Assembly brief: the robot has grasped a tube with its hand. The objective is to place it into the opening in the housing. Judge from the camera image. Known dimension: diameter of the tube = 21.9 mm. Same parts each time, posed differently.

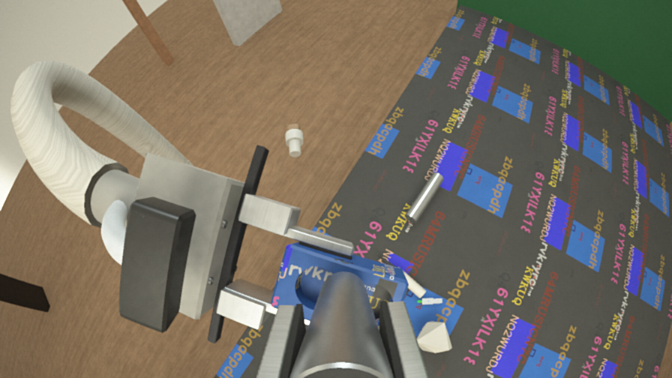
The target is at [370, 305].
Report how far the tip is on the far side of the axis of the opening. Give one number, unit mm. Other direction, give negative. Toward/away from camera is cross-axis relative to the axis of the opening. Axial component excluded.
-4.6
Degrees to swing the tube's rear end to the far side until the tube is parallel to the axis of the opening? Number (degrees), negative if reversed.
2
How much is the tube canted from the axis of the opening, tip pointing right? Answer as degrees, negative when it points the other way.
-7
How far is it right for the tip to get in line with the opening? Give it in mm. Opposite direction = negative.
14.3
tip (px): [343, 293]
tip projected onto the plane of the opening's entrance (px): [345, 290]

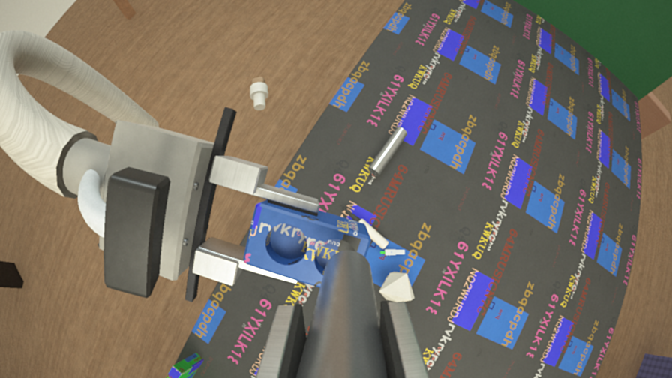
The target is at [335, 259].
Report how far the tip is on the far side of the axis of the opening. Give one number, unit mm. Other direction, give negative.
-0.9
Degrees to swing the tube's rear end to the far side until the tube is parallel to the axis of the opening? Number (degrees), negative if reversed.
-1
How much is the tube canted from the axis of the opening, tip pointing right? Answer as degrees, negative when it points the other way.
2
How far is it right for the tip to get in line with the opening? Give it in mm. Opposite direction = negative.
-6.2
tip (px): [348, 271]
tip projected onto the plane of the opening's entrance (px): [347, 258]

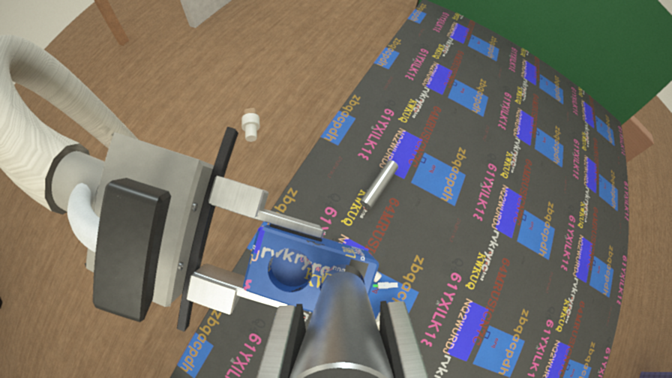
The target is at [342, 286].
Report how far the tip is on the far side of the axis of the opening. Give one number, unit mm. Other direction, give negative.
0.5
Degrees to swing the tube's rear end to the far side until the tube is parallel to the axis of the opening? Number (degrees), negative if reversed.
3
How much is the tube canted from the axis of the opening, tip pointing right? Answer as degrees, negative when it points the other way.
3
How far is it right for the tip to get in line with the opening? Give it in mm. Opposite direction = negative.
0.1
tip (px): [343, 293]
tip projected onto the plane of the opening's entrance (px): [342, 287]

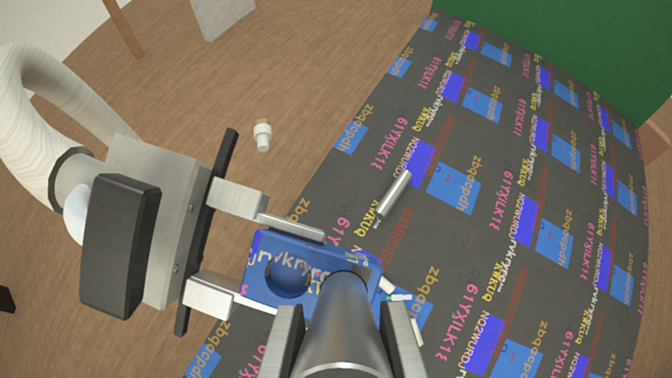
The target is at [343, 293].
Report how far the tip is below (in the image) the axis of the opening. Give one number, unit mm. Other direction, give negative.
0.0
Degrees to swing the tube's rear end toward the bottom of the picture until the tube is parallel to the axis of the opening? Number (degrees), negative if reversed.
0
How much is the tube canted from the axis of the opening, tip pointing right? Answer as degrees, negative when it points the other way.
0
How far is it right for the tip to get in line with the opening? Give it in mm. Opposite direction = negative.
0.0
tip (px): [343, 293]
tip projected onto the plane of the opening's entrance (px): [343, 293]

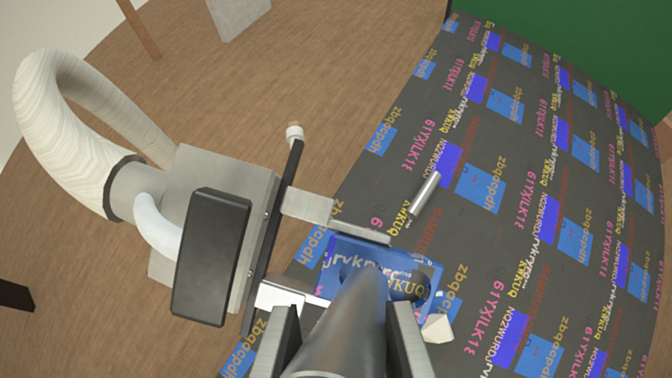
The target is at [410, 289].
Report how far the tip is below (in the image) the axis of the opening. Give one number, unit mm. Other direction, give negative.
-5.9
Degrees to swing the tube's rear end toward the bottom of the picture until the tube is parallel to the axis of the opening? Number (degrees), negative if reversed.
-3
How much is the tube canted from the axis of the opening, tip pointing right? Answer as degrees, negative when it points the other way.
6
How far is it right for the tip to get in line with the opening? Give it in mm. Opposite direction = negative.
24.4
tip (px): [366, 287]
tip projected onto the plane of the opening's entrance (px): [365, 280]

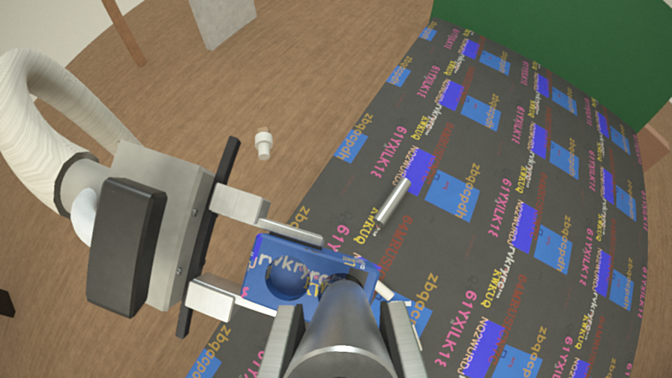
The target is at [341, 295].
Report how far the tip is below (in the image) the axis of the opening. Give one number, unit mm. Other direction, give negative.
2.0
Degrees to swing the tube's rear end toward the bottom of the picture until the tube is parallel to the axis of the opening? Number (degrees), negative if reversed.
3
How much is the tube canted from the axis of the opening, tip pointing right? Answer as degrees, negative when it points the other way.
0
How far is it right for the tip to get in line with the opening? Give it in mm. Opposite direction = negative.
-1.6
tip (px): [344, 301]
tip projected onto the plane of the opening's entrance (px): [344, 299]

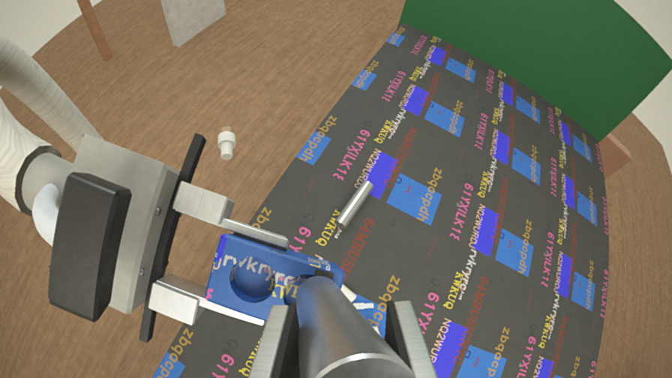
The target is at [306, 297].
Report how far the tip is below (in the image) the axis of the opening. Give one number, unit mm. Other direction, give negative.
-0.6
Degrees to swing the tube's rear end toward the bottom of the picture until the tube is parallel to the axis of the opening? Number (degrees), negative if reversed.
0
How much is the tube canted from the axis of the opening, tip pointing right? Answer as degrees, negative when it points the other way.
-2
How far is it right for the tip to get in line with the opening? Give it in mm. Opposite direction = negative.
-5.6
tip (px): [318, 297]
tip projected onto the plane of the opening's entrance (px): [318, 296]

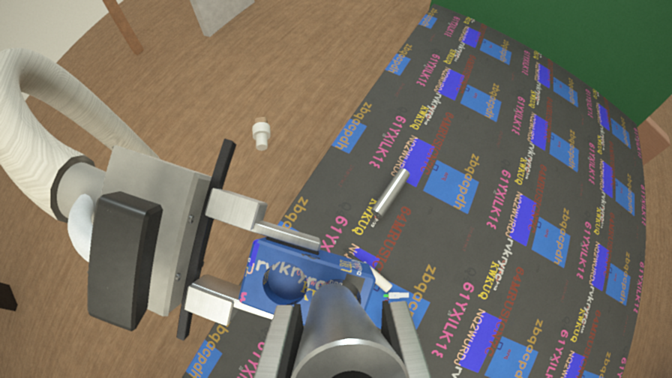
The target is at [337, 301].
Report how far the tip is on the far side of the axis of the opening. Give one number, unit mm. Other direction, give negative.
0.3
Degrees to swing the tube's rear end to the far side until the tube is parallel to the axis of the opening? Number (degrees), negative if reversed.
8
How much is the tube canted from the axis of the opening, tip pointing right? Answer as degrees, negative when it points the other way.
-3
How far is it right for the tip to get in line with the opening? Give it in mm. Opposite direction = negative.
2.1
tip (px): [333, 305]
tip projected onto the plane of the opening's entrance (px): [333, 301]
